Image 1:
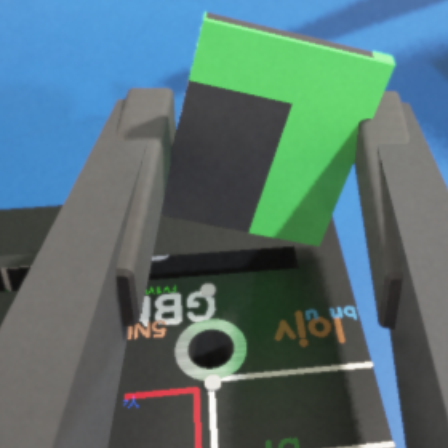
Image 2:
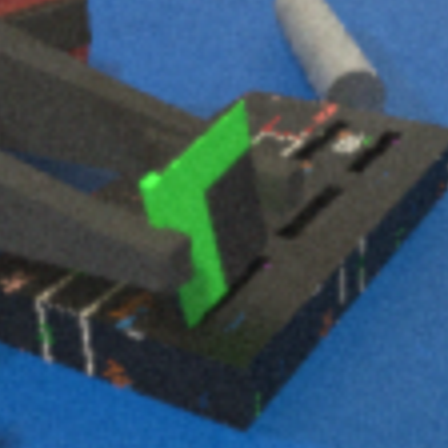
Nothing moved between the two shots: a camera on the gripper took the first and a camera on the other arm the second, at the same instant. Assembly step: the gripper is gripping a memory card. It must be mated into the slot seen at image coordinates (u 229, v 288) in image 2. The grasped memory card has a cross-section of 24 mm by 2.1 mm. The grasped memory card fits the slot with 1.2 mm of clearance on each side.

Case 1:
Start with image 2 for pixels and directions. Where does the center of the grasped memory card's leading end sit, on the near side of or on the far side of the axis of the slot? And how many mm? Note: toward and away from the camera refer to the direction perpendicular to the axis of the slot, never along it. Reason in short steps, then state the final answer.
Image 2: lower end at [226, 283], slot at [229, 288]
Image 1: lower end at [238, 226], slot at [206, 263]
Let g be the gap along the axis, d the offset away from image 2's camera, and s the offset to the right in image 2
s ≈ -0.5 mm
In image 2 it looks 0.8 mm out along the axis: 0.84 g + 0.54 d = 0.8
In image 1 it looks 4.9 mm across the axis (right is positive): -0.85 d - 0.53 s = 4.9
Solving: g = 4.5 mm, d = -5.5 mm
Answer: 5.5 mm to the near side

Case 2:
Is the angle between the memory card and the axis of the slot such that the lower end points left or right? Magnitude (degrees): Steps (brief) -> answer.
Lower end at [226, 283]
30 mm back along its center line: [195, 150]
If it were straight, that would be at [220, 129]
The difference has a component of 25.0 px left
At about 6.24 px/mm, that's 25.0 / 6.24 = 4.0 mm
Its tail end leans asin(4.0 / 30) = 8° that way, so its lower end points right
Answer: 8° right

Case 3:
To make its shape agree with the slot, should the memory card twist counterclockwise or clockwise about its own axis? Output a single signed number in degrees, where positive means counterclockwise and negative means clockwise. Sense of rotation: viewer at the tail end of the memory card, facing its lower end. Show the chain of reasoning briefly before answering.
Across its lower end, its midline runs from [185, 327] to [263, 243]
Matched to the slot, that would run from [192, 330] to [257, 241]
So it's rolled about 7° clockwise
Answer: 7

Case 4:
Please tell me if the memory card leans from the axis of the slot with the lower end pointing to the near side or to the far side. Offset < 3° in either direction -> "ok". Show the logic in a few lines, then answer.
If it were straight, the memory card would be seen about 57° from end-on
It's seen about 46° from end-on
Its tail end leans 57 - 46 = 11° to the near side, so its lower end points to the far side
Answer: far side

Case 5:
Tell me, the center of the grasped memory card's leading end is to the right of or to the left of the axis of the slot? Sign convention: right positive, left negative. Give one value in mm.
-0.5
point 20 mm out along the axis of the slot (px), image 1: [201, 155]
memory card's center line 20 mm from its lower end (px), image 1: [275, 116]
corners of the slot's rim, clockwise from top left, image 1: [115, 259], [294, 245], [298, 268], [113, 283]
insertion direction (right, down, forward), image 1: [-0.02, 0.84, 0.54]
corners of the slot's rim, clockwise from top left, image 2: [180, 320], [253, 253], [272, 259], [201, 327]
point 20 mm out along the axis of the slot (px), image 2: [225, 193]
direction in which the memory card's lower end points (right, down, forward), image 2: [0.13, 0.71, 0.69]
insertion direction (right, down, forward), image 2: [0.01, 0.85, 0.53]
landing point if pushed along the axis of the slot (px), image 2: [226, 304]
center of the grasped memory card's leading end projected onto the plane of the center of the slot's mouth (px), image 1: [239, 248]

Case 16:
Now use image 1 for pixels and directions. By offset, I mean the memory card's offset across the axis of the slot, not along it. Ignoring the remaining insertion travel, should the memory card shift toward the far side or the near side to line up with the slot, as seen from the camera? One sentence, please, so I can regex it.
It should shift toward the near side.

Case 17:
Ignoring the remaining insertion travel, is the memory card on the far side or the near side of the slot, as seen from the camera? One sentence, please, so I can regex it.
It is on the far side.
